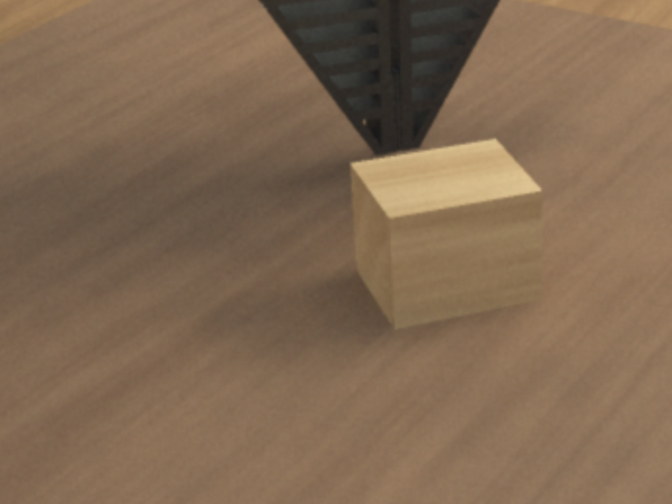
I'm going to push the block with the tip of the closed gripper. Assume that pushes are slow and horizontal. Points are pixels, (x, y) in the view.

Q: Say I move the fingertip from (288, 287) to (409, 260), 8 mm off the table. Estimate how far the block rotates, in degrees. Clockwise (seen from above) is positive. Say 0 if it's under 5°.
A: 0
